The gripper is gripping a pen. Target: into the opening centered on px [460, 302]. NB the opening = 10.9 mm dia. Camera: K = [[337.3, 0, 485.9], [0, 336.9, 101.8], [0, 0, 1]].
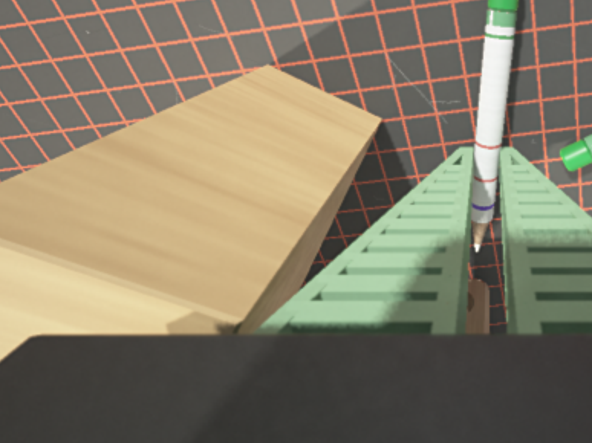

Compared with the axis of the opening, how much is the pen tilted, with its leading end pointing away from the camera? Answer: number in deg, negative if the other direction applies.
-2
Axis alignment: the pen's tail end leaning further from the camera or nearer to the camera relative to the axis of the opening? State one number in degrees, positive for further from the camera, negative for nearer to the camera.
+2
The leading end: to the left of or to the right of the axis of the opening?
right
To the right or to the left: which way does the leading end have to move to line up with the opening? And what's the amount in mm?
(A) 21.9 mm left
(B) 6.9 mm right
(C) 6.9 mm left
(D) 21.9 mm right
C
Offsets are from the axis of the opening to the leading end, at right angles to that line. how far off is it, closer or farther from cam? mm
farther, 4.2 mm
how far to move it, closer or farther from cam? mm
closer, 4.2 mm
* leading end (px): (477, 250)
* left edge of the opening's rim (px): (446, 303)
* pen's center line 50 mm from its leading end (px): (489, 130)
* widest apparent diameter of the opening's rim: 28 px
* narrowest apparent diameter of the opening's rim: 25 px
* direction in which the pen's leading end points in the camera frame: [-0.09, 0.94, 0.32]
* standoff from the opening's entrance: 21.7 mm
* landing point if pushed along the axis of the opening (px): (477, 291)
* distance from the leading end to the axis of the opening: 8.1 mm
